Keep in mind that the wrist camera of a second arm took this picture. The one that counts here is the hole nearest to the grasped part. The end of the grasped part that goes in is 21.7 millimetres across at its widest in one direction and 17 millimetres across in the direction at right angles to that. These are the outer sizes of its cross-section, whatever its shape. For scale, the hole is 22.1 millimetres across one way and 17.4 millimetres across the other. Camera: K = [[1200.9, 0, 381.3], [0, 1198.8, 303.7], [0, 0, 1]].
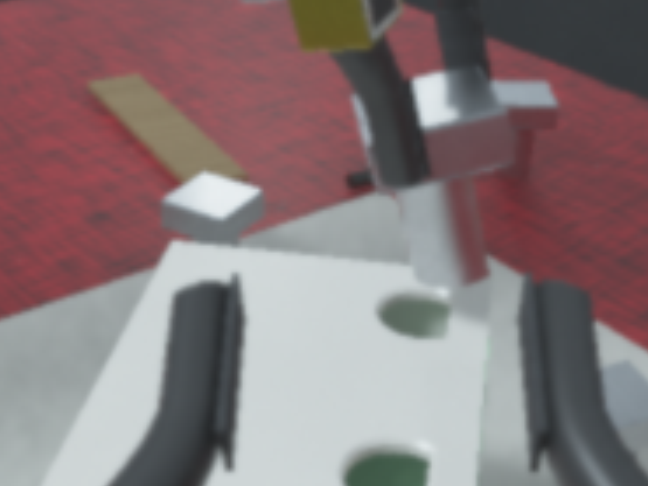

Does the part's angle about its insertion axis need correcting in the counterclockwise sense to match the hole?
No.

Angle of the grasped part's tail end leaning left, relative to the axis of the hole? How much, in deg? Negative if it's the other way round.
14.7

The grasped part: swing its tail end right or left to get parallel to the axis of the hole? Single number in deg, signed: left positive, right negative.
-14.7

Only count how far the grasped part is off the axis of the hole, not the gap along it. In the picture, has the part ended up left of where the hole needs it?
No

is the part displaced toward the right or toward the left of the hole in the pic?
toward the right
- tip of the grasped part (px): (457, 264)
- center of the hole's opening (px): (423, 311)
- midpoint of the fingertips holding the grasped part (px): (441, 135)
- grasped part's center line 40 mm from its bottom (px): (427, 110)
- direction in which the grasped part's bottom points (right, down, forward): [0.20, 0.84, 0.51]
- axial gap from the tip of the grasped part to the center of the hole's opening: 14.4 mm
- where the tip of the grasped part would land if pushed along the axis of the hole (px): (452, 314)
